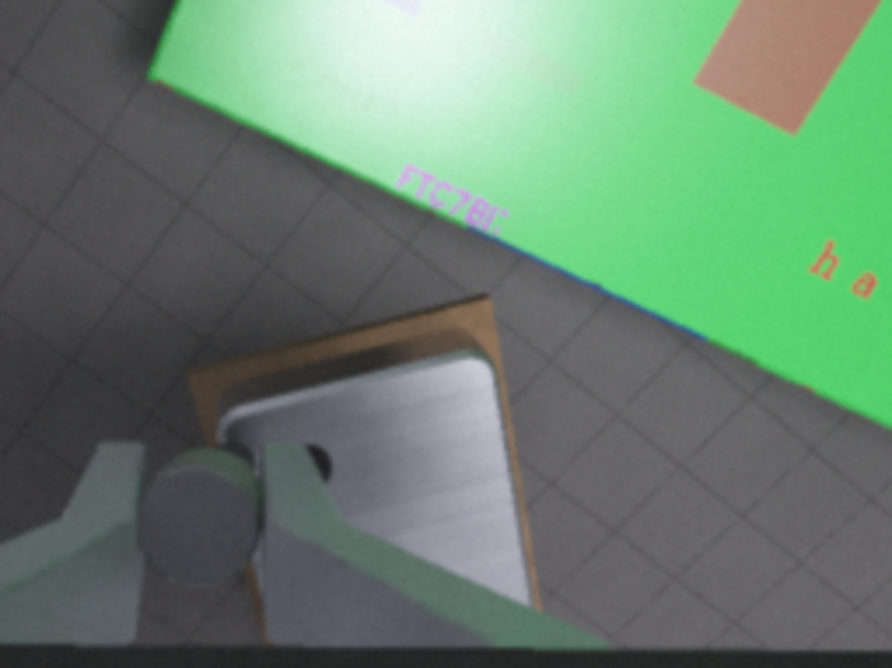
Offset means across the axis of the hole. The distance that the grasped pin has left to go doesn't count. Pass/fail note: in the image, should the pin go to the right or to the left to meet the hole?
To the right

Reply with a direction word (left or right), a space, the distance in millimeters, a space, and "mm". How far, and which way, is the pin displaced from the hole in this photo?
left 10.9 mm

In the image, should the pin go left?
No

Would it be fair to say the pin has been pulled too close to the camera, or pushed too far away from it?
pulled

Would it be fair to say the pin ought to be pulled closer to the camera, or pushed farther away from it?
pushed

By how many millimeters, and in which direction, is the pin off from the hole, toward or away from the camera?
2.3 mm toward the camera

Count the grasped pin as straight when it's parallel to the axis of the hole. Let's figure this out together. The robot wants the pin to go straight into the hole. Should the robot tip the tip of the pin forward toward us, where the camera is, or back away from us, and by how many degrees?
Forward toward us, 13 degrees.

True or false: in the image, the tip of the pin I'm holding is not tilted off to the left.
True

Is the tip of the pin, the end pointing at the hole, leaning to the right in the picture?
Yes
